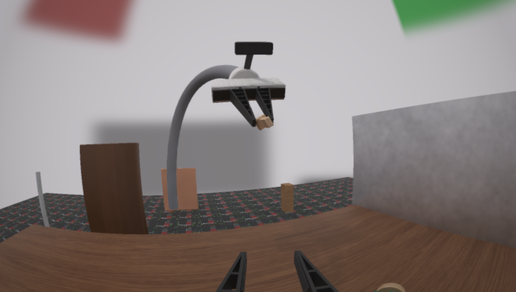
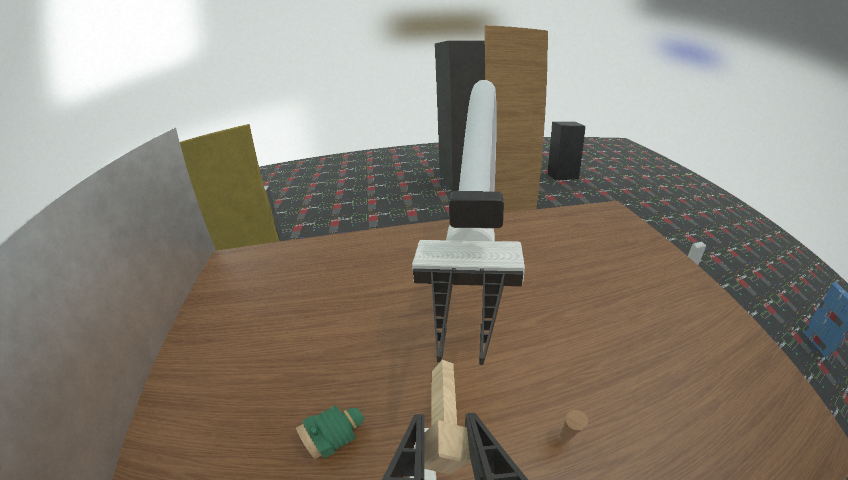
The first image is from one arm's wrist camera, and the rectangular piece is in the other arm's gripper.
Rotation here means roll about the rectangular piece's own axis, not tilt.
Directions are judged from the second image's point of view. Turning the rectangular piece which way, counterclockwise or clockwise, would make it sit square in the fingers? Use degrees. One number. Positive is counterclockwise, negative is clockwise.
29

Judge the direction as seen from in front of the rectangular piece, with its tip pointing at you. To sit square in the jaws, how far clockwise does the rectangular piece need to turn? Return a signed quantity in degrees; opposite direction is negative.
29

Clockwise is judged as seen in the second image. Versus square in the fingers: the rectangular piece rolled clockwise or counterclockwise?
clockwise
